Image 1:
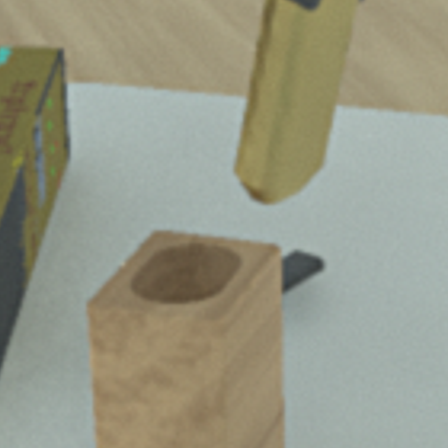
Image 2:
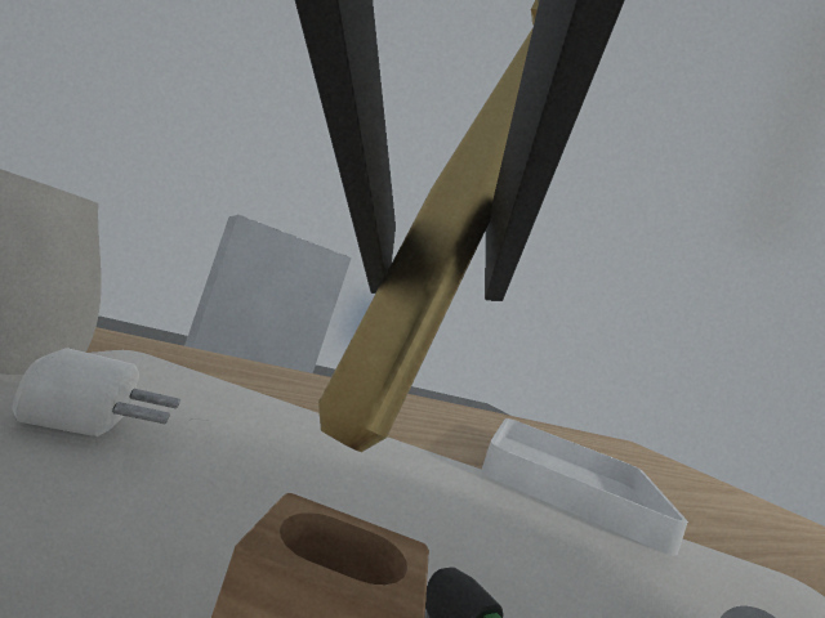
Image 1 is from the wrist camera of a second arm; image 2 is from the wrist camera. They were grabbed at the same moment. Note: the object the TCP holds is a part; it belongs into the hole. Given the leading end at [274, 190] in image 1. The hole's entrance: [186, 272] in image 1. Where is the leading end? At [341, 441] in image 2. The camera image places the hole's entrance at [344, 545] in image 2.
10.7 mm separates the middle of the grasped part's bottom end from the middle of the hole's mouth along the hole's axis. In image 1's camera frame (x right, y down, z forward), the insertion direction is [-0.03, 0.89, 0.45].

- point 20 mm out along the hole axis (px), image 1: [181, 136]
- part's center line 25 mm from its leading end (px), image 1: [306, 31]
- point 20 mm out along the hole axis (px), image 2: [387, 415]
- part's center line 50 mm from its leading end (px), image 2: [458, 206]
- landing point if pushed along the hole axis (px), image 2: [321, 500]
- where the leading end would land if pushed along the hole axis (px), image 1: [276, 261]

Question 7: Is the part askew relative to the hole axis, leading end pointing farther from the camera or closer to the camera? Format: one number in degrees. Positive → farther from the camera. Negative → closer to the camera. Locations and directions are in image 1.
+11

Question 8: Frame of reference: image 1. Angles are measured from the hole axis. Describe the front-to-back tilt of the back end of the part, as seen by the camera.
Leaning toward the camera

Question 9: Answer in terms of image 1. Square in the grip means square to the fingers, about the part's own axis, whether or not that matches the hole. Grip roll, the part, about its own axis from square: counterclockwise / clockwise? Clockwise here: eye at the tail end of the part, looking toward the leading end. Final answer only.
clockwise

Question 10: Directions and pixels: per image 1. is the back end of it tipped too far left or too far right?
right

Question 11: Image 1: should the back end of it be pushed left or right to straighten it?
left

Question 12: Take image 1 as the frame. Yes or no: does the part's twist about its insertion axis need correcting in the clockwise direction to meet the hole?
No

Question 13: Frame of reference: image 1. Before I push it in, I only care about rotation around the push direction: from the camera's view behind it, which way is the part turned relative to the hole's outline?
Clockwise

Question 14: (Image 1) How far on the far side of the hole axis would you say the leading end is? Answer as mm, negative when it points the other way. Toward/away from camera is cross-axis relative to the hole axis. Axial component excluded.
+2.9

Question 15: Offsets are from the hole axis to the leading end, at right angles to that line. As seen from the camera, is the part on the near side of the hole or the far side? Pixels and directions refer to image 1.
far
